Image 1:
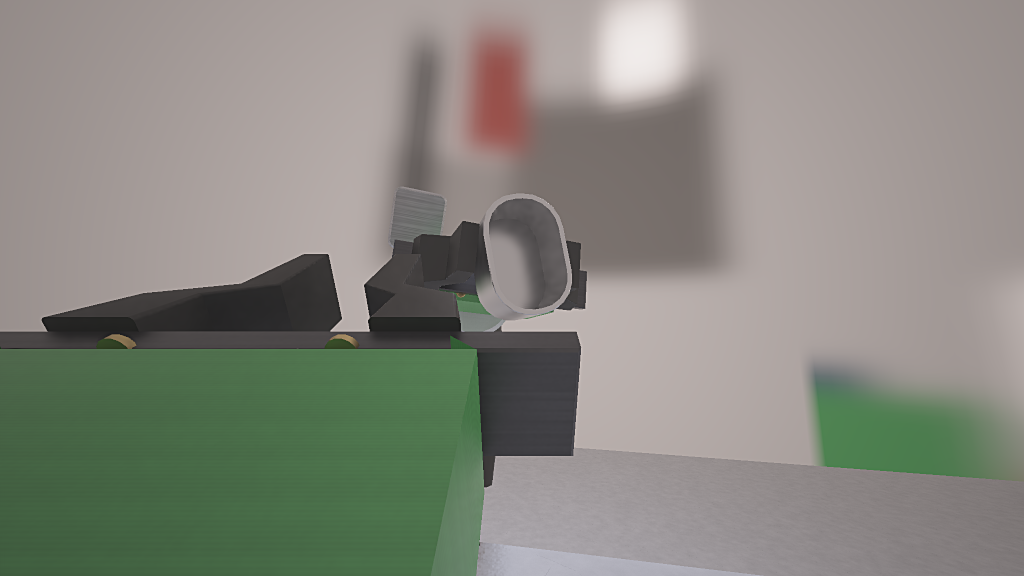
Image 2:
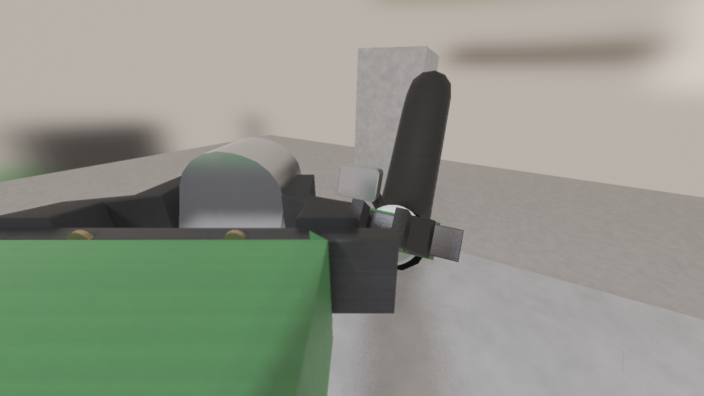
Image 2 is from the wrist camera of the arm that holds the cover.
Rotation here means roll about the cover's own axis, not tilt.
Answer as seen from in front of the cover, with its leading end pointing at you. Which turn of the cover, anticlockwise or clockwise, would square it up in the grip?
Clockwise

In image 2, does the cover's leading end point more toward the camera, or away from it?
Away
